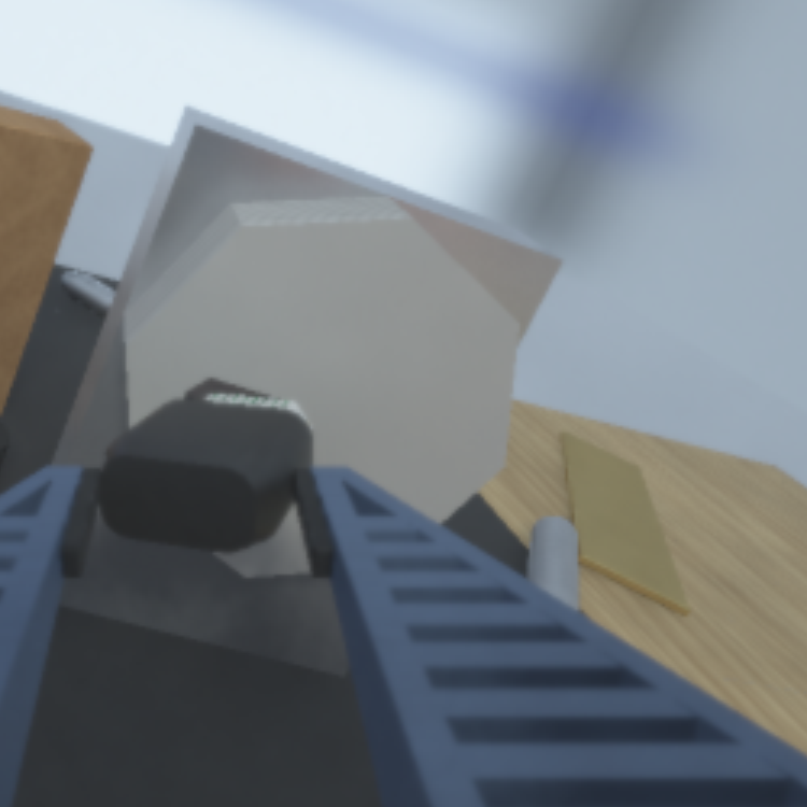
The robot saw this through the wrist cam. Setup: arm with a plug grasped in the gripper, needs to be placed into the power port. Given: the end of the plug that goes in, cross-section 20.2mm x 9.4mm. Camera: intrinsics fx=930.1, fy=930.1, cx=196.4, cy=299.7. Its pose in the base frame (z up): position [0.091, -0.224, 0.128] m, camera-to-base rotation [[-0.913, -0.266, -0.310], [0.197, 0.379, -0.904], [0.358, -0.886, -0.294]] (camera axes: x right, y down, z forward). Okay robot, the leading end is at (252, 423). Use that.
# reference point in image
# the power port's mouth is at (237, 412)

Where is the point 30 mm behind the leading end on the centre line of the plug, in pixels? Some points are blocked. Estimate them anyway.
(196, 481)
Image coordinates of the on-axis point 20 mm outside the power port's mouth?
(253, 468)
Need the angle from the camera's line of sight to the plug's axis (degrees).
22°
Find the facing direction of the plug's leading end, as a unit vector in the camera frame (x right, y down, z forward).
[0.32, -0.14, 0.94]
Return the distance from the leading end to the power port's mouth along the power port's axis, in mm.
13 mm
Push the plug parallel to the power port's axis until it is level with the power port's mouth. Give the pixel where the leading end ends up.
(242, 391)
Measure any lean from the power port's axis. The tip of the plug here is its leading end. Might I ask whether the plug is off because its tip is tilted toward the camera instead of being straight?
No
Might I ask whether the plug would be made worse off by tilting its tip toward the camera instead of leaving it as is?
No
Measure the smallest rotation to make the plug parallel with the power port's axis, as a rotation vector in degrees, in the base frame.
[-2, 0, 26]
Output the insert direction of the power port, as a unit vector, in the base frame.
[-0.12, -0.99, 0.00]
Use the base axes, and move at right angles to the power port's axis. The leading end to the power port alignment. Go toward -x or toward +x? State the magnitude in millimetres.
-x, 1 mm
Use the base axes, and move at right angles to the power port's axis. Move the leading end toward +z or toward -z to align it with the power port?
-z
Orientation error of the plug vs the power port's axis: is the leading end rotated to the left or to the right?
Right
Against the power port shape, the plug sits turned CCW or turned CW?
CCW
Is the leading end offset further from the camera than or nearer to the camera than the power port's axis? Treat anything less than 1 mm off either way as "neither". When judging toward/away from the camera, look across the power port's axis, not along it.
Nearer
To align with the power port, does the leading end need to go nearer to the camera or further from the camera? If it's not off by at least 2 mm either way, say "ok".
Further
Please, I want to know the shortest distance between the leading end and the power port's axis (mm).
4 mm
